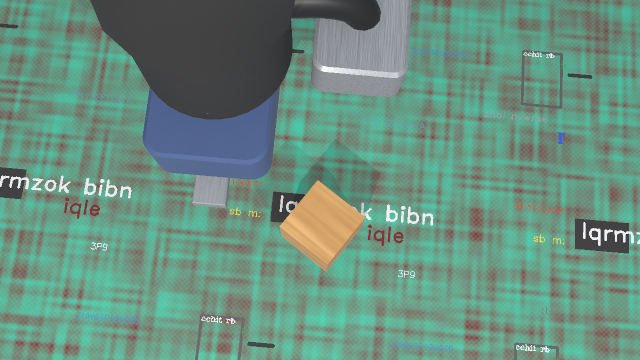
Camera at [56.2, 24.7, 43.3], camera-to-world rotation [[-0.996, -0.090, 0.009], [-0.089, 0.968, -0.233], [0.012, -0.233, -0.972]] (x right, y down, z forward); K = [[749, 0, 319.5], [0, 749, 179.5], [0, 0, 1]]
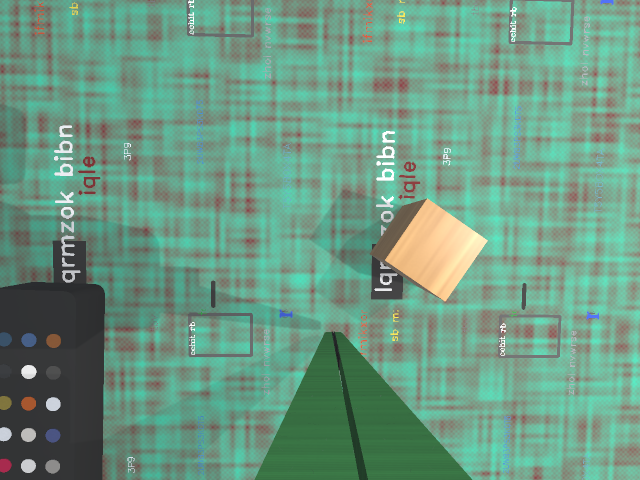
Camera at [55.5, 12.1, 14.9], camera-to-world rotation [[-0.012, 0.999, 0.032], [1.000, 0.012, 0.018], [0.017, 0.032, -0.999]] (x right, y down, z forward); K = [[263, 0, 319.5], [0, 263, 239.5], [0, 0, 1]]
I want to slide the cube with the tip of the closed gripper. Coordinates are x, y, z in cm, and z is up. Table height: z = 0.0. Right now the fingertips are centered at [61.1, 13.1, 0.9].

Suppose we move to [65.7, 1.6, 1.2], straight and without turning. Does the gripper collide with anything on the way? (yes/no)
no

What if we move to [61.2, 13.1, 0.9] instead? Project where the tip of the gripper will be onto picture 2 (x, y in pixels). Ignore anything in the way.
[333, 338]

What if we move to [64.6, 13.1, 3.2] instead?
[335, 432]

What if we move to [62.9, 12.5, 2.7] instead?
[322, 388]
